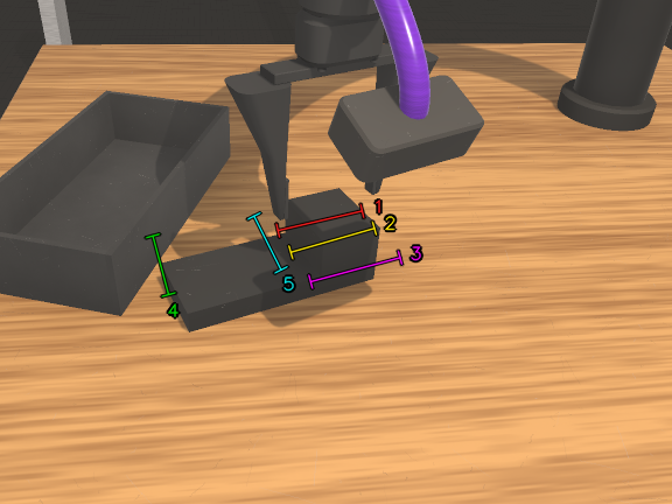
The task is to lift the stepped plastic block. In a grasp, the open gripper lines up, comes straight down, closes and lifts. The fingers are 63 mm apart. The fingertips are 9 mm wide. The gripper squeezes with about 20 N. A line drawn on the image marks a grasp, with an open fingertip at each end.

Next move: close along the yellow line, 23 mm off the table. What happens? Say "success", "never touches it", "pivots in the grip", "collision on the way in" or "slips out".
success
